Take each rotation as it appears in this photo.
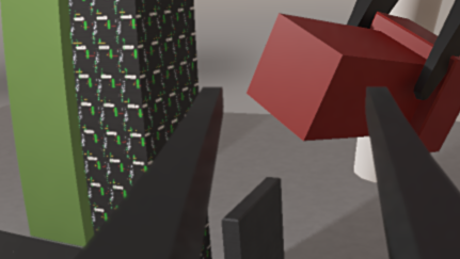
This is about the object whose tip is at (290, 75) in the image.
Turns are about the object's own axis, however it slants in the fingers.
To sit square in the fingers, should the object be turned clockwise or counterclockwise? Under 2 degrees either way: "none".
counterclockwise
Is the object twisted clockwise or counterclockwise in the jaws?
clockwise
